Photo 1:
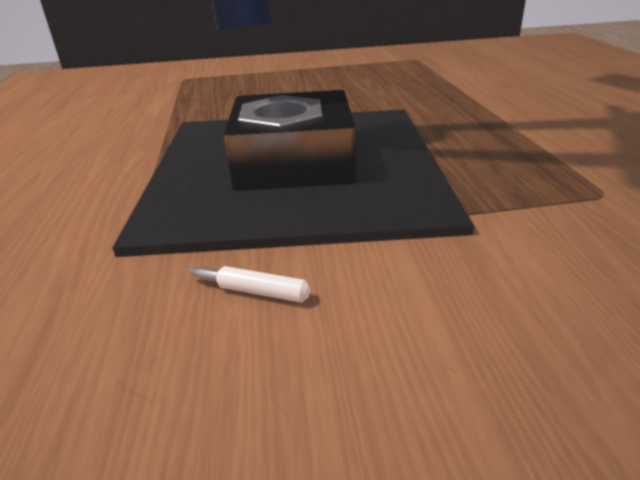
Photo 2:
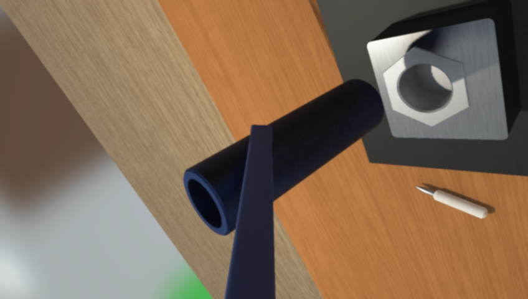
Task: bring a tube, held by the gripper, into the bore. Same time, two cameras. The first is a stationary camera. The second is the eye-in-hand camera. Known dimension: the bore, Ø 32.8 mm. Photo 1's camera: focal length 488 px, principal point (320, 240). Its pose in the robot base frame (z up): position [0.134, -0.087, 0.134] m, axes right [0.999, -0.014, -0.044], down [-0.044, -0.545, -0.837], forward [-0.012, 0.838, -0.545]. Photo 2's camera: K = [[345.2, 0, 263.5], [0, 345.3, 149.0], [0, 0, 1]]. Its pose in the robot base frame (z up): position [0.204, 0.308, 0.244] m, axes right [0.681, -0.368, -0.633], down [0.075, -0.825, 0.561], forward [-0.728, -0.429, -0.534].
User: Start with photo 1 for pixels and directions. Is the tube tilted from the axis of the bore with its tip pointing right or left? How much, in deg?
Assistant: 4 degrees right
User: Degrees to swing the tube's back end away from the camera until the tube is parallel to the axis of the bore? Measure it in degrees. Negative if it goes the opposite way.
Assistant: -8
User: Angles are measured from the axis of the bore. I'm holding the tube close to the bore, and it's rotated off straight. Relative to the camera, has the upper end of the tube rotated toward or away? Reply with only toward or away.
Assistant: away
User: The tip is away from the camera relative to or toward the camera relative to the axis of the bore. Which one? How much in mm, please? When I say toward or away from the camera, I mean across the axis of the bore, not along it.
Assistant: 15.7 mm away
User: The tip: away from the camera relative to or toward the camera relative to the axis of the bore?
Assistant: Away
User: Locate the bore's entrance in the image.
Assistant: (280, 108)
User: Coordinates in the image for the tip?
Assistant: (244, 26)
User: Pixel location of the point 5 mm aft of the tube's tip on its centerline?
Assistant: (243, 17)
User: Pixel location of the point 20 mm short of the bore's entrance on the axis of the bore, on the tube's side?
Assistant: (277, 75)
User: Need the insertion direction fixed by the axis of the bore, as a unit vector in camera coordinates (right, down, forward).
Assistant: [0.04, 0.84, 0.55]
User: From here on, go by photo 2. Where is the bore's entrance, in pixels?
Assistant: (423, 89)
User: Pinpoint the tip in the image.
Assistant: (359, 105)
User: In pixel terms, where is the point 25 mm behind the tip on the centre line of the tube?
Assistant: (332, 122)
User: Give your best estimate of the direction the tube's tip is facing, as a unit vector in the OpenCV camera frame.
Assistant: [0.73, -0.44, 0.53]
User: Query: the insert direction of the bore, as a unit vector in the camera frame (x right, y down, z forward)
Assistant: [0.63, -0.56, 0.53]
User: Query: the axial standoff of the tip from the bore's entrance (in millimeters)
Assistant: 45.1
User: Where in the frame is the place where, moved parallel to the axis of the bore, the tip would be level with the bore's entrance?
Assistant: (392, 71)
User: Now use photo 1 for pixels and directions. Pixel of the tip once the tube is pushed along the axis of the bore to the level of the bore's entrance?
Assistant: (253, 103)
